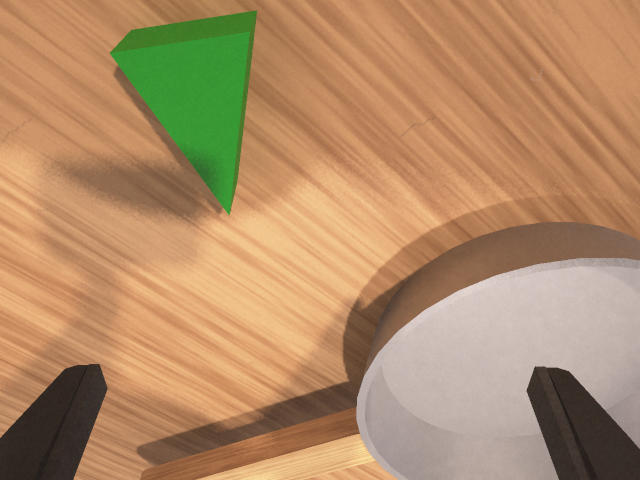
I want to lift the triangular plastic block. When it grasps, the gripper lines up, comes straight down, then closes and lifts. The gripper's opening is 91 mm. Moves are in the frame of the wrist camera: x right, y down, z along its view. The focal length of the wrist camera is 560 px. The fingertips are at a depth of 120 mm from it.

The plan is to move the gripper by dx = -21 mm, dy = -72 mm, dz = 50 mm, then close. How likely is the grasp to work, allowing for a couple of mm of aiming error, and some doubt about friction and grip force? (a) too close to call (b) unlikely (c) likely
c
